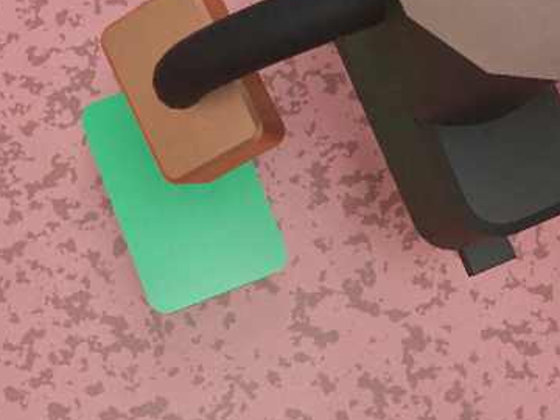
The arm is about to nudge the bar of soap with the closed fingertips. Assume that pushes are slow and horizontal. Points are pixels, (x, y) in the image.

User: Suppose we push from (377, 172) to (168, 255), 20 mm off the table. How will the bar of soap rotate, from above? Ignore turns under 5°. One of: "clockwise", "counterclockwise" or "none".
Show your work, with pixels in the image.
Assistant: In the image, it goes mostly left.
The center of mass is at (184, 191).
The push's line passes below the center of mass.
Pushing left, below the center of mass, turns it clockwise.
Answer: clockwise
